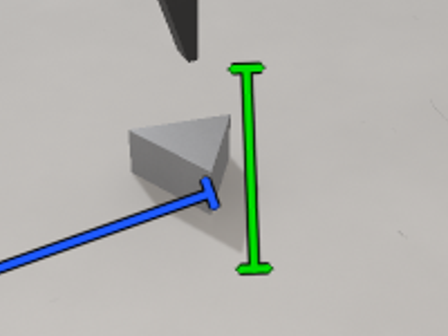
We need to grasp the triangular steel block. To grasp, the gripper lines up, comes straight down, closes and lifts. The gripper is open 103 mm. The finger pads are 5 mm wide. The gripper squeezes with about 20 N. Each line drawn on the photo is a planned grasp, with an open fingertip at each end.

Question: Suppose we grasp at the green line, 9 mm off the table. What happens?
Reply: The fingers miss it, and close on air.
